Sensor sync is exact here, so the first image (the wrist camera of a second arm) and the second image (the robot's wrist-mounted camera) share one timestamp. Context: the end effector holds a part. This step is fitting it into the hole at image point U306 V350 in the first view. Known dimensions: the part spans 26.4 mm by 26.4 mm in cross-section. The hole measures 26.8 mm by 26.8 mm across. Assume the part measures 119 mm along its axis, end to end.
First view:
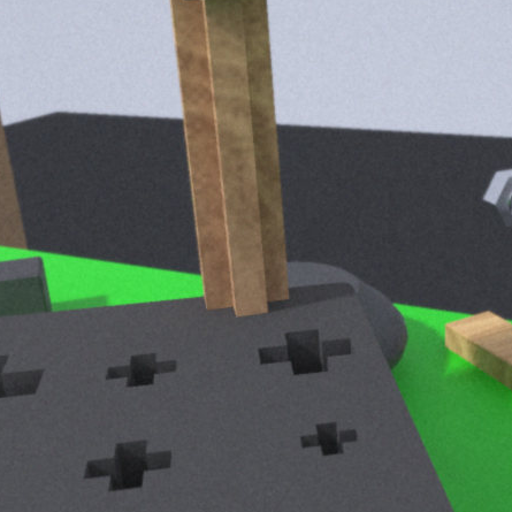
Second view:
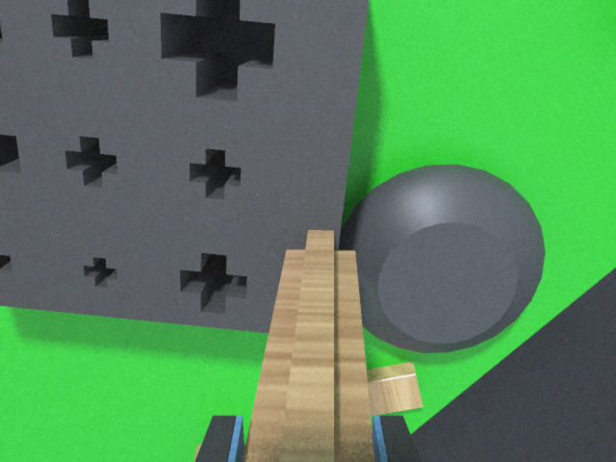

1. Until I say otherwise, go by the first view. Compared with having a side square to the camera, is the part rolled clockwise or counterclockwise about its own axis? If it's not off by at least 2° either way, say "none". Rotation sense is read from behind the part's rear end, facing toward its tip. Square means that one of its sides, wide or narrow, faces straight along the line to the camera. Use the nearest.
Counterclockwise
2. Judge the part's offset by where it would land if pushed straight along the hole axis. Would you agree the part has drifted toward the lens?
No
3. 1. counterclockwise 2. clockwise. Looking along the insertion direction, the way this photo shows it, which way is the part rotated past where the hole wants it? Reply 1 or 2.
1
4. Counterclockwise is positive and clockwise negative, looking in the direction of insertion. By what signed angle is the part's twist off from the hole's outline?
+5°
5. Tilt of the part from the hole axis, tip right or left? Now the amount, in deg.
0°
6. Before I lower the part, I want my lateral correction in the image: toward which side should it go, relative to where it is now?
The right.
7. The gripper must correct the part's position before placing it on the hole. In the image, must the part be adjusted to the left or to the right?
To the right
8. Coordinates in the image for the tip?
[246, 298]
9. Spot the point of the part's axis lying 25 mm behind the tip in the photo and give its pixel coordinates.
[239, 226]
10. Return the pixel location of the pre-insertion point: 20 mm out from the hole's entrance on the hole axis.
[302, 285]
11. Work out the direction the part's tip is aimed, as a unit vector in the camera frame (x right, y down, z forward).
[0.04, 0.93, 0.38]
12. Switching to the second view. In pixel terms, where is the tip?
[320, 261]
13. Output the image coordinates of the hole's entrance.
[213, 284]
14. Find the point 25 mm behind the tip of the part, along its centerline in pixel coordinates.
[318, 294]
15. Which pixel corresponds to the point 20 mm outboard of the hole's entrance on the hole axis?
[201, 310]
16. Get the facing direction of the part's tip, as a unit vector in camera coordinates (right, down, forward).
[0.05, -0.38, 0.92]
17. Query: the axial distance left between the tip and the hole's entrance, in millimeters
0.1
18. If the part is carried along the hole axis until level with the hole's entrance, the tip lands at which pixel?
[320, 261]
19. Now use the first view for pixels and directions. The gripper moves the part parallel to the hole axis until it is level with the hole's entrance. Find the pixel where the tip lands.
[246, 299]
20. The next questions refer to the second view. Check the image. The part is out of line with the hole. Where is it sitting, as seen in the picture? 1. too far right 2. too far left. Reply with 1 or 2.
1
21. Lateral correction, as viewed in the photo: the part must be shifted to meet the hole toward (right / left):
Left
